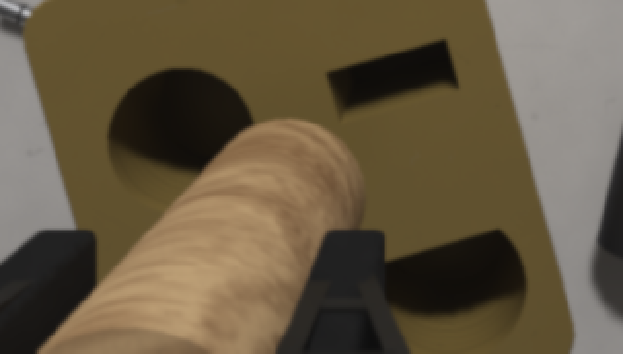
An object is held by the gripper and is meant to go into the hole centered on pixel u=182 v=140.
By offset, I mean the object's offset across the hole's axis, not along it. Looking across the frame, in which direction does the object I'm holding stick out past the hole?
To the right.
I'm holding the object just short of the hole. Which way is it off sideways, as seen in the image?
Right.
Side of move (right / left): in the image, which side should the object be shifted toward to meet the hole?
Left
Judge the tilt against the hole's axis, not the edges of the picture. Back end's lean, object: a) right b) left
b
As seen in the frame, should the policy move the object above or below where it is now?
Above
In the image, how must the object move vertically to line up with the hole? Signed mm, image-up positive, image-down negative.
+5.4 mm
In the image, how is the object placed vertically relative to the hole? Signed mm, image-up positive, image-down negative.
-5.4 mm
